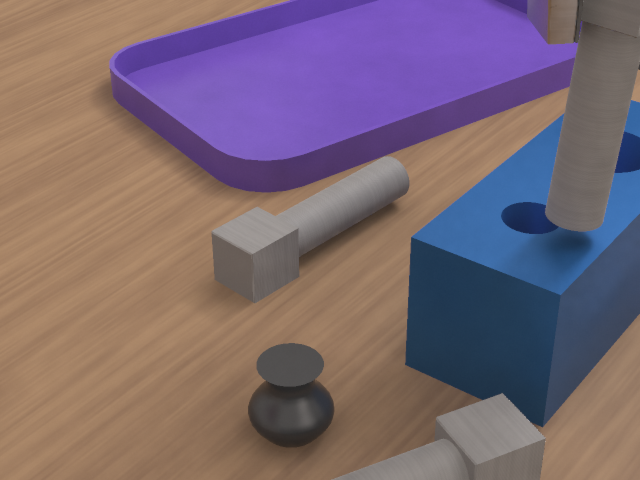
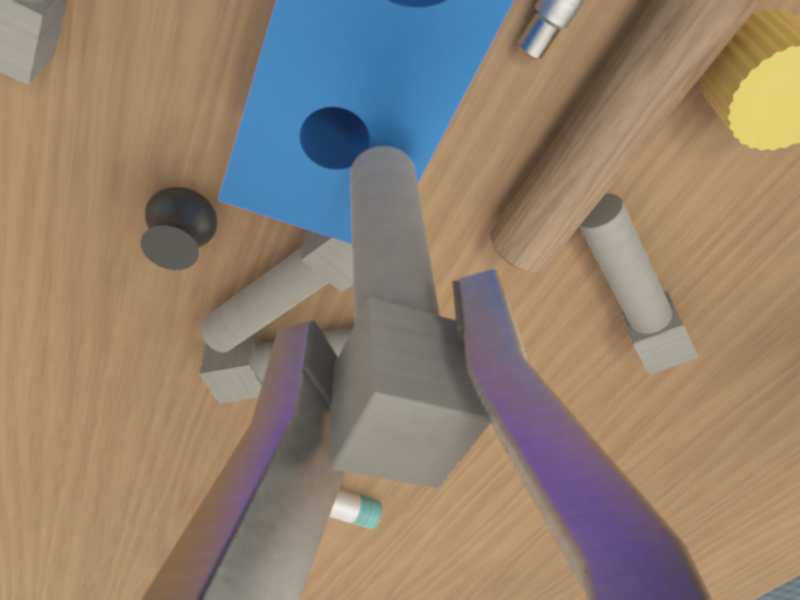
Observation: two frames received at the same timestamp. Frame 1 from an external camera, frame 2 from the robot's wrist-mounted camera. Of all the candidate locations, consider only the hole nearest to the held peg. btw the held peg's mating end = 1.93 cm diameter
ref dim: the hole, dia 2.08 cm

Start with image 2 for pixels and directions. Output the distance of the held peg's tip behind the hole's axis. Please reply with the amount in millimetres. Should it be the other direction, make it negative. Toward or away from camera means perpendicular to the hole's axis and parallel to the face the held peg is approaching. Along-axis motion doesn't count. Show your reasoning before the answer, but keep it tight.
Image 2: tip at (382, 175), hole at (334, 139)
Image 1: tip at (574, 215), hole at (531, 217)
Let g be the gap along the axis, d the offset away from image 2's camera, and s the offset to the right in image 2
s ≈ 14.8 mm
In image 2 it looks 8.2 mm out along the axis: 0.5 g + 0.87 d - 0.06 s = 8.2
In image 1 it looks 2.1 mm out along the axis: 0.85 g - 0.52 d - 0.07 s = 2.1
Solving: g = 7.5 mm, d = 6.2 mm
Answer: 6.2
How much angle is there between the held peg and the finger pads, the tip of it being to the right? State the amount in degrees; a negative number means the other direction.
-4
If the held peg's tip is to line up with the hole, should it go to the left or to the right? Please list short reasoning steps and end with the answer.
Tip at (382, 175), hole at (334, 139)
Gap along the axis ≈ 7.6 mm
Pushed straight in, it lands at (383, 162)
Its miss has a component of 49.8 px to the right
Scale that way ≈ 3.35 px/mm
Offset = 49.8 / 3.35 = 14.9 mm
Answer: Left
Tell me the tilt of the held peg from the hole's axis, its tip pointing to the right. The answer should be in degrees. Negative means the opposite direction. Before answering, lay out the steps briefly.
Tip at (382, 175)
50 mm back along its center line: (393, 285)
If it were straight, that would be at (380, 289)
The difference has a component of 12.5 px to the right
At about 4.18 px/mm, that's 12.5 / 4.18 = 3.0 mm
Its back end leans asin(3.0 / 50) = 3° that way, so its tip points to the left
Answer: -3
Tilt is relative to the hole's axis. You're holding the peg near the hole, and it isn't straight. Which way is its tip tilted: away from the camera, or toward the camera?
away
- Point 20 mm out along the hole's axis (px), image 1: (537, 167)
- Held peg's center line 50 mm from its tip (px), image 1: (603, 79)
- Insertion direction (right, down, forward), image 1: [0.01, 0.83, 0.55]
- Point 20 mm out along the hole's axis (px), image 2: (330, 176)
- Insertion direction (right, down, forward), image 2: [-0.01, -0.68, 0.73]
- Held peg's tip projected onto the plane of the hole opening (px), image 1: (571, 234)
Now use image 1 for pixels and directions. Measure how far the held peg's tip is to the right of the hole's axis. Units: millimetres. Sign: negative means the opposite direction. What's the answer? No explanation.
14.1
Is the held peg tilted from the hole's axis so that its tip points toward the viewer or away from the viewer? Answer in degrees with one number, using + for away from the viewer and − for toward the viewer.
-1
